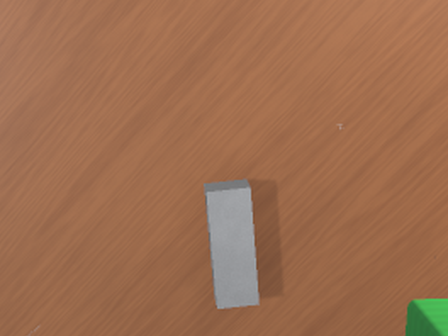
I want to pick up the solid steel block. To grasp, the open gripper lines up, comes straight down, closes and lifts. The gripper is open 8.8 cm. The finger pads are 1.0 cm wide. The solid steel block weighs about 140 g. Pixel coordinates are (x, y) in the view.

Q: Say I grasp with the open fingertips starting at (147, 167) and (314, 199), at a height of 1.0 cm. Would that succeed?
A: No
